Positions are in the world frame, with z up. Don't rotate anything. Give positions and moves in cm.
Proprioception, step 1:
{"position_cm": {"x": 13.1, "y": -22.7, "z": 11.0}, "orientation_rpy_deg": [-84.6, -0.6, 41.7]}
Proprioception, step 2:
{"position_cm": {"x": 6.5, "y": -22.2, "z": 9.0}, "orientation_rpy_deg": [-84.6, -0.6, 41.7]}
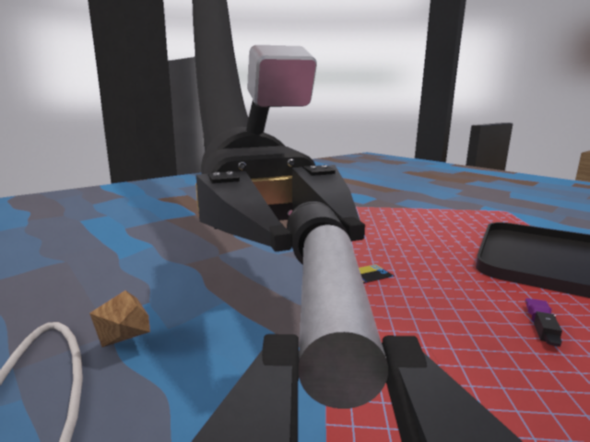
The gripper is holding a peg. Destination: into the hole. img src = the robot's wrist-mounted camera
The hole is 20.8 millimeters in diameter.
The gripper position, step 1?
{"x": 13.1, "y": -22.7, "z": 11.0}
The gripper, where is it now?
{"x": 6.5, "y": -22.2, "z": 9.0}
